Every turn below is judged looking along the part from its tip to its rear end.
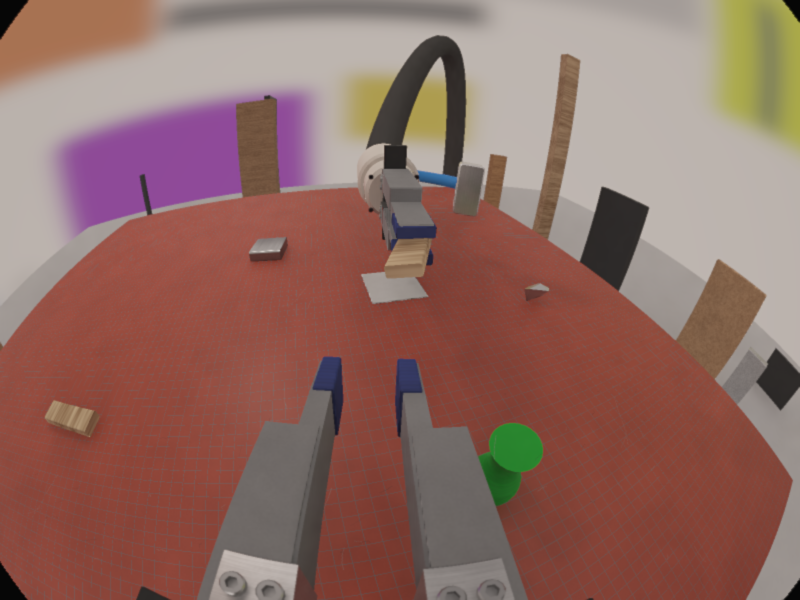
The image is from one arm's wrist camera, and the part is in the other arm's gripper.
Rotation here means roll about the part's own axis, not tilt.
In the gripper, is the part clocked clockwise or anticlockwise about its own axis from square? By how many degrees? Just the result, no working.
anticlockwise, 12.8 deg
